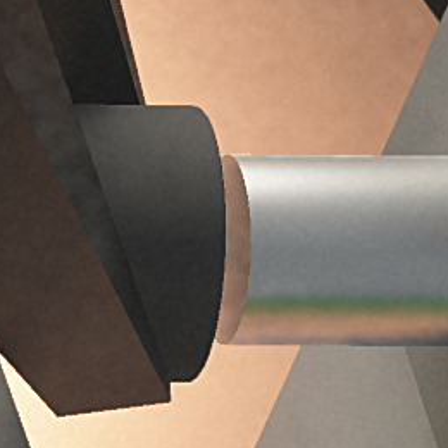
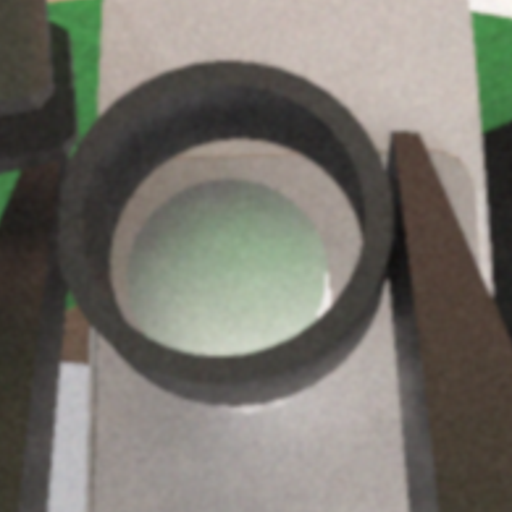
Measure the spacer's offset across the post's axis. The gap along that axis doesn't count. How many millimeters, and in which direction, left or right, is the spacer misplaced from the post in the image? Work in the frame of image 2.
1.8 mm, right
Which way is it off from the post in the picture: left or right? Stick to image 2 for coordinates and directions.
Right
